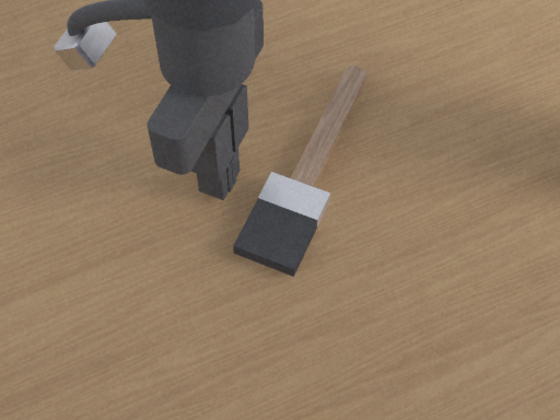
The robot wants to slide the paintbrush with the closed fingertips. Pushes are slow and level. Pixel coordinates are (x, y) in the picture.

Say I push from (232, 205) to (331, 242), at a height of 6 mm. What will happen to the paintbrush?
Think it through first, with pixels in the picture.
In the picture, it goes mostly right.
The center of mass is at (303, 182).
The push's line passes below the center of mass.
Pushing right, below the center of mass, turns it counterclockwise.
Answer: It slides, and turns counterclockwise by about 35° (seen from above).
